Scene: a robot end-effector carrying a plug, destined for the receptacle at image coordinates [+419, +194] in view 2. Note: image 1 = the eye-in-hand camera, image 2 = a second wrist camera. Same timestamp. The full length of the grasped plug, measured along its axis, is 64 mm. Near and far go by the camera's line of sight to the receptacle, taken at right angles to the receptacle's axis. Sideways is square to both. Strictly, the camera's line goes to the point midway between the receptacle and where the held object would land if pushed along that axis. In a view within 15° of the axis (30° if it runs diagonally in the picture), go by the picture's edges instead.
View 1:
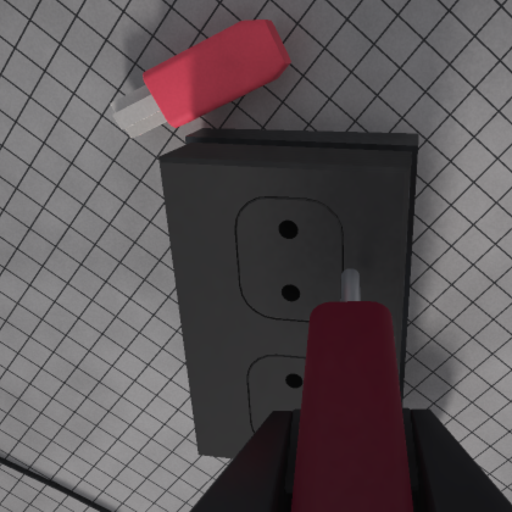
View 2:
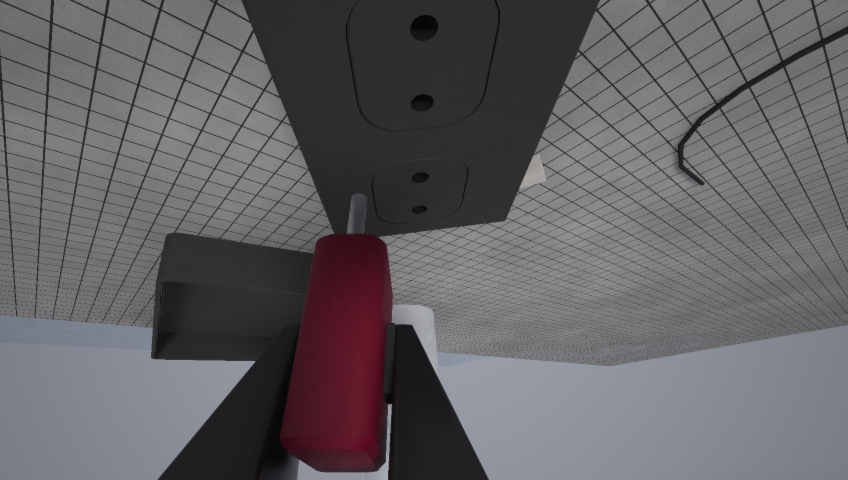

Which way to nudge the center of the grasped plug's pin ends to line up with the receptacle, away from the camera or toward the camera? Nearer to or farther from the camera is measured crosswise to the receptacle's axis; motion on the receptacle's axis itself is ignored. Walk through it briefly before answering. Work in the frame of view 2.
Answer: View 2: tip at (363,219), receptacle at (419,194)
View 1: tip at (350,304), receptacle at (289,262)
Let g be the gap along the axis, d the offset away from view 2's camera, and s the offset to the right in view 2
s ≈ -18.1 mm
In view 2 it looks 4.3 mm out along the axis: 0.85 g + 0.53 d + 0.04 s = 4.3
In view 1 it looks 1.3 mm out along the axis: 0.49 g - 0.75 d + 0.46 s = 1.3
Solving: g = 9.9 mm, d = -6.4 mm
Final answer: Away

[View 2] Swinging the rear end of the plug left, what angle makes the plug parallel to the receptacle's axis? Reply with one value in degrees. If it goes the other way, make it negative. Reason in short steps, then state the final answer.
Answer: Tip at (363,219)
50 mm back along its center line: (345,393)
If it were straight, that would be at (381,398)
The difference has a component of 30.4 px left
At about 4.35 px/mm, that's 30.4 / 4.35 = 7.0 mm
Its rear end leans asin(7.0 / 50) = 8° that way, so its tip points right
Final answer: -8

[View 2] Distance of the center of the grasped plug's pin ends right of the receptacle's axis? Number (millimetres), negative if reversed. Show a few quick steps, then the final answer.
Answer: Tip at (363,219), receptacle at (419,194)
Gap along the axis ≈ 9.9 mm
Pushed straight in, it lands at (360,191)
Its miss has a component of 58.1 px left
Scale that way ≈ 3.2 px/mm
Offset = 58.1 / 3.2 = 18.2 mm
Final answer: -18.2

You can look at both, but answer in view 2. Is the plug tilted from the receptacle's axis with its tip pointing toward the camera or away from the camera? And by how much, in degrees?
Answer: Away, 11°
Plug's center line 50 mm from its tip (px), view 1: (352,501)
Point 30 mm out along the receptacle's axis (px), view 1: (254,320)
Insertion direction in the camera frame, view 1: [0.13, -0.36, 0.93]
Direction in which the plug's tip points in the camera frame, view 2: [-0.01, -0.81, 0.58]
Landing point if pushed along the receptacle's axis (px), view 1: (355,286)

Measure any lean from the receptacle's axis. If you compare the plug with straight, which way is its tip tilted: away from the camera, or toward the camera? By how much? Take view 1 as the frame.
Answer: Toward the camera, 7 degrees
